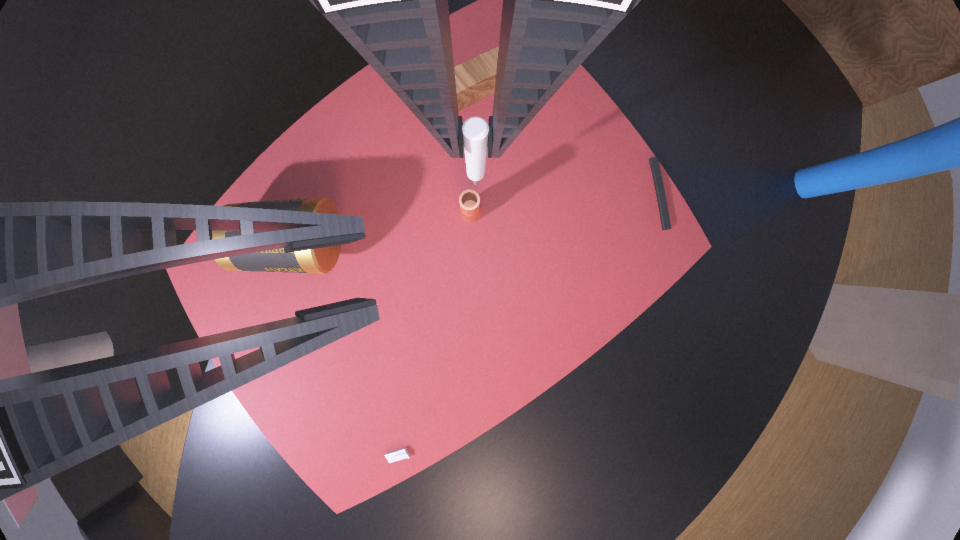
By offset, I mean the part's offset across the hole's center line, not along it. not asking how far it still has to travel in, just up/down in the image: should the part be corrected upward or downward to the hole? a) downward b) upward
a
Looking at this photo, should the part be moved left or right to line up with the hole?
It should be moved left.
